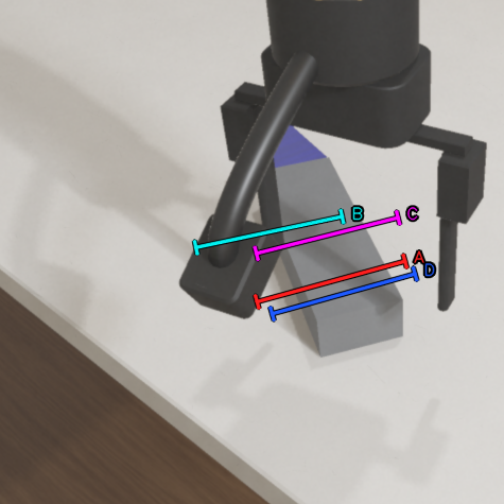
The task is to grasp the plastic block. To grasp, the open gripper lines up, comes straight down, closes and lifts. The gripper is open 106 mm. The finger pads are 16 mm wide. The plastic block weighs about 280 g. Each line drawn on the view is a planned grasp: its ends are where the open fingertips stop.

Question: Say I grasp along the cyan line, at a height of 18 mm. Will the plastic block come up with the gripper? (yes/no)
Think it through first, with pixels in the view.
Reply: Open fingertips: (195, 247) and (342, 216)
Way in: a finger hits the plastic block at (347, 203).
Answer: no
